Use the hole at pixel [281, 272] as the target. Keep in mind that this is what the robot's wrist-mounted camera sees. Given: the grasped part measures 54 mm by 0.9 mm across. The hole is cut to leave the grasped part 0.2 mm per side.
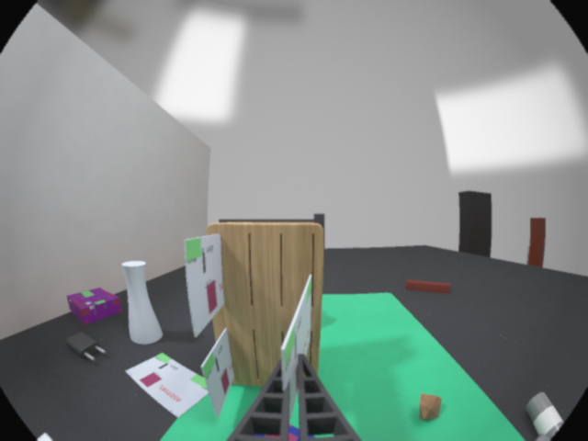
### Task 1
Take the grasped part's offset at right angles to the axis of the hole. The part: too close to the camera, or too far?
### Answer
Too far
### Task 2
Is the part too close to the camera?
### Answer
No.
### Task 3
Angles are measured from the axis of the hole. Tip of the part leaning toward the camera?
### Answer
Yes
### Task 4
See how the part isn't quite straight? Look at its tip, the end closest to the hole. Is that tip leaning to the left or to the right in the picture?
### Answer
Right
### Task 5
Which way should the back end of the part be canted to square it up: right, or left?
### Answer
It should be canted right.
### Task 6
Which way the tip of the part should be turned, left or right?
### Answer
It should be turned to the left.
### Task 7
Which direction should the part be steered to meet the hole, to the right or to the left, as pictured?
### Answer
It should be steered to the left.
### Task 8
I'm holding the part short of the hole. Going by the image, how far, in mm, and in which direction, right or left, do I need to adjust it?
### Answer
20.0 mm, left
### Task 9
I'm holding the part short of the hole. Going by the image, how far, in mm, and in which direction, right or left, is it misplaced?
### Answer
20.0 mm, right
